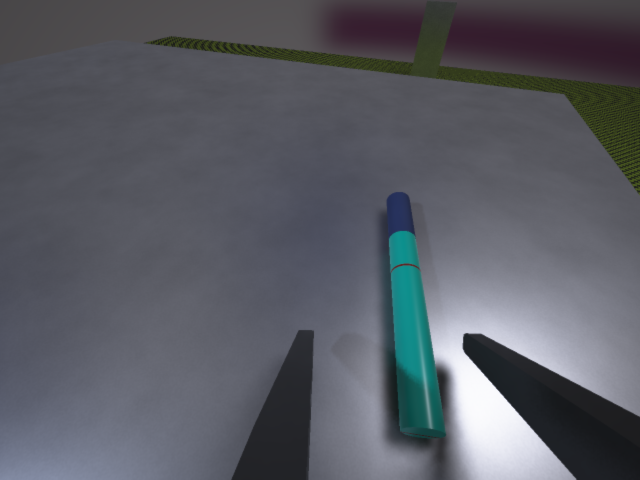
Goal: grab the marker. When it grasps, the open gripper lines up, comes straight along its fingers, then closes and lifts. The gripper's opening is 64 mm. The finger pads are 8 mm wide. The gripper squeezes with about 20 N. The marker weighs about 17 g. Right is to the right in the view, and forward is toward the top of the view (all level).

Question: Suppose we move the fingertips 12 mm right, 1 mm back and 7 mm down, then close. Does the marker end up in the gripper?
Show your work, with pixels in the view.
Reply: Open fingertips: (340, 348) and (484, 351)
Their height above the table: 8 mm
Way in: clear.
The fingers overlap it by 17 mm from their tips.
Width at the pads: 16 mm
Once gripped, the pads press on it about 10° from head-on.
Weight: about 17 g
Center of mass: (406, 278)
The pads can hold that.
Answer: Yes.

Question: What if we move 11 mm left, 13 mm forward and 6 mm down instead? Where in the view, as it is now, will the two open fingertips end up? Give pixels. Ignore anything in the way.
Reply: (290, 316) and (424, 319)

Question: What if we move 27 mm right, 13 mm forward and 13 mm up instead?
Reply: (376, 296) and (524, 299)

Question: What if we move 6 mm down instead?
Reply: (313, 344) and (457, 346)

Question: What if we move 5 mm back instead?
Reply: (313, 348) and (466, 351)
